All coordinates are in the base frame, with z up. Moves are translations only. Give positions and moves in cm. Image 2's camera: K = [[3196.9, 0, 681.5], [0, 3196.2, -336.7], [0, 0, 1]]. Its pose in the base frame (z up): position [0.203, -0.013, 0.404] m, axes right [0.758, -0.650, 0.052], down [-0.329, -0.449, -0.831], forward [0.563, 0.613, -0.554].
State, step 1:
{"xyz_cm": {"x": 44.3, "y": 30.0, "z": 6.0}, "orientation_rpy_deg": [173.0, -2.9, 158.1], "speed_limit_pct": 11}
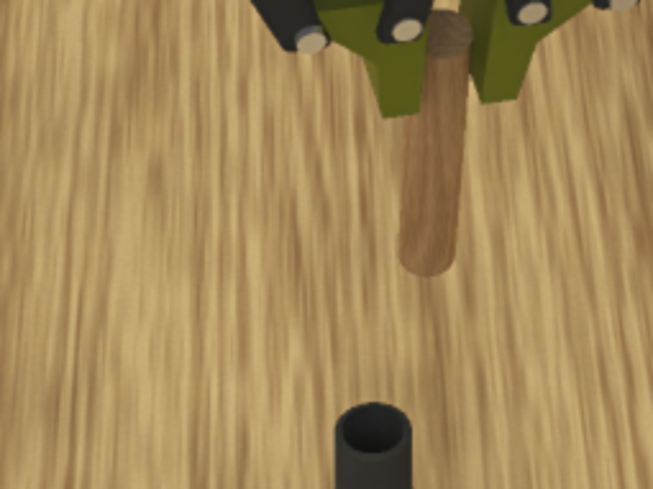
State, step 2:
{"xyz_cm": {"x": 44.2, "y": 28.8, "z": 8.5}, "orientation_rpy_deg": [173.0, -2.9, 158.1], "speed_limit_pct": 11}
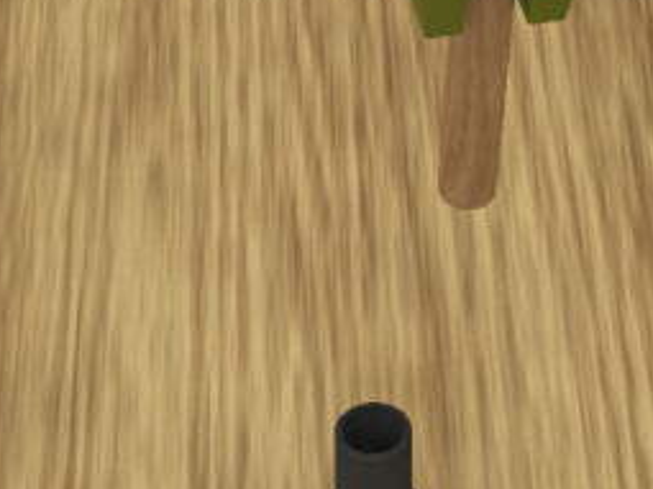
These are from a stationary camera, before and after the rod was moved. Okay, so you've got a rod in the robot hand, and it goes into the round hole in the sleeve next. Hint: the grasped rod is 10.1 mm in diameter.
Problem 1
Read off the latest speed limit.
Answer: 11%
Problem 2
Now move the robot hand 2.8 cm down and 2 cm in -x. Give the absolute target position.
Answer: {"x": 42.2, "y": 28.8, "z": 5.7}
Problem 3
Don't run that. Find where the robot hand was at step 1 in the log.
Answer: {"x": 44.3, "y": 30.0, "z": 6.0}
